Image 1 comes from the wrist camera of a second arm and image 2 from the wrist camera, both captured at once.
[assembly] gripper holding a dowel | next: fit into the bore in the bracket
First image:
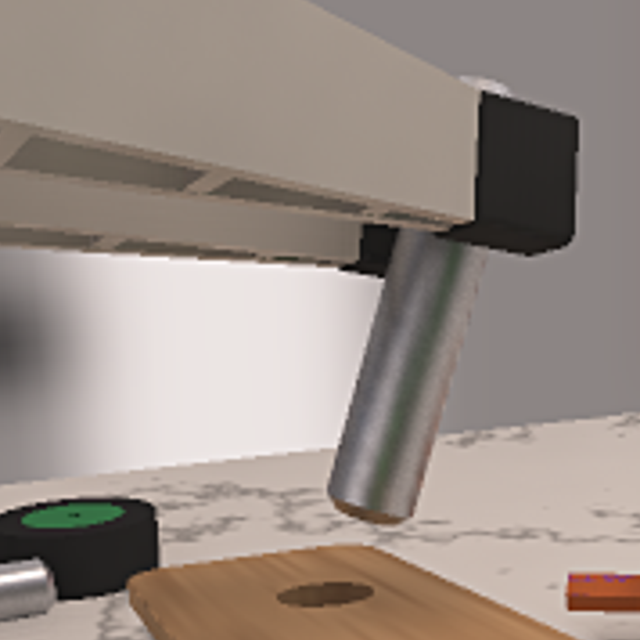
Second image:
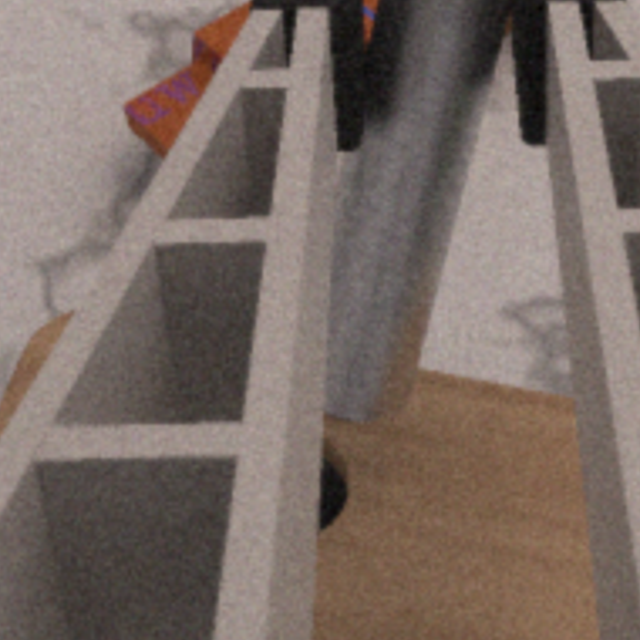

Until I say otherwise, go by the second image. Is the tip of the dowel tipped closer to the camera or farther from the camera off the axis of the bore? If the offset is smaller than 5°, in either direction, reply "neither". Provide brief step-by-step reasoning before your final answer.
Tip at x=349, y=396
30 mm back along its center line: x=406, y=162
If it were straight, that would be at x=360, y=217
The difference has a component of 68.3 px farther from the camera
At about 7.63 px/mm, that's 68.3 / 7.63 = 9.0 mm
Its back end leans asin(9.0 / 30) = 17° that way, so its tip points closer to the camera
=> Closer
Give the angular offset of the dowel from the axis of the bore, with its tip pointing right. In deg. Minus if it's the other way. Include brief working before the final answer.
Tip at x=349, y=396
30 mm back along its center line: x=406, y=162
If it were straight, that would be at x=360, y=217
The difference has a component of 45.6 px right
At about 10.08 px/mm, that's 45.6 / 10.08 = 4.5 mm
Its back end leans asin(4.5 / 30) = 9° that way, so its tip points left
=> -9
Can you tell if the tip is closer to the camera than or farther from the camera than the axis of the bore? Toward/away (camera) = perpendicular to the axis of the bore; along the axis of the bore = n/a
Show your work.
The second image: tip at x=349, y=396, bore at x=285, y=483
The first image: tip at x=365, y=517, bore at x=325, y=594
Let g be the gap along the axis, d the offset away from the second image's camera, and s the offset to the right in the second image
s ≈ 6.6 mm
In the second image it looks 9.0 mm out along the axis: 0.52 g + 0.85 d - 0.03 s = 9.0
In the first image it looks 10.3 mm out along the axis: 0.97 g + 0.11 d - 0.21 s = 10.3
Solving: g = 11.6 mm, d = 3.7 mm
=> Farther
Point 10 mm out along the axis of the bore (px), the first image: x=320, y=526
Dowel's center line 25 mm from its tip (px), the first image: x=414, y=344
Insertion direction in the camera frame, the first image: [0.07, 0.99, 0.11]
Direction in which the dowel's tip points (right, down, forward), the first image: [-0.27, 0.96, 0.09]
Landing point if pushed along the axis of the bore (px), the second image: x=345, y=455
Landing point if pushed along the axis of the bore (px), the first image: x=371, y=597
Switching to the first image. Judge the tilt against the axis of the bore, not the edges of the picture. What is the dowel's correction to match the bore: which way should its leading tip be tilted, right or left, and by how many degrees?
Right, 19 degrees
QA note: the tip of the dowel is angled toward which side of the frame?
Left
